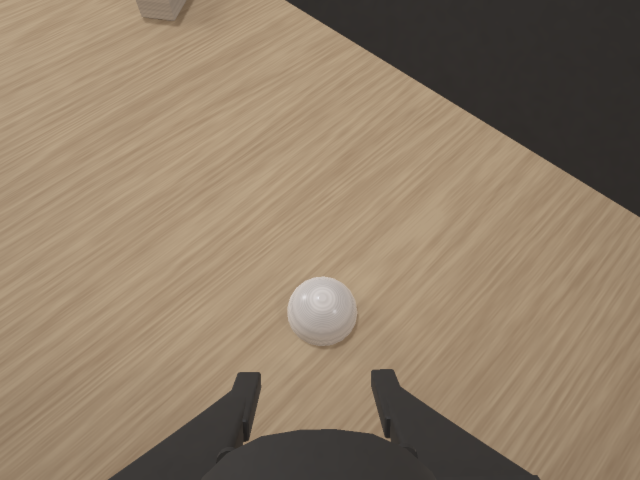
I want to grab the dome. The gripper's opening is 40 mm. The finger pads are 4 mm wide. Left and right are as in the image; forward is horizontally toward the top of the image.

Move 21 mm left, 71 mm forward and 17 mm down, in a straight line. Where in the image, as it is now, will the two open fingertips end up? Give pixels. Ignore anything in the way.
(231, 236) and (313, 235)

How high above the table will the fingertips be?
28 mm

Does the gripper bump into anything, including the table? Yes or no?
No

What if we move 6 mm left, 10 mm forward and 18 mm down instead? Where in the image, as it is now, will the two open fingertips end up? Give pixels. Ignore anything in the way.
(253, 365) and (350, 363)

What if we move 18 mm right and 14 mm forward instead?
(311, 341) and (415, 339)

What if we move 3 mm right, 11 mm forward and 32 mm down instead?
(277, 371) and (367, 369)

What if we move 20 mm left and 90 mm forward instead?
(231, 183) and (315, 182)

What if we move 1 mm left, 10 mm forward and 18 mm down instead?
(265, 365) and (362, 363)
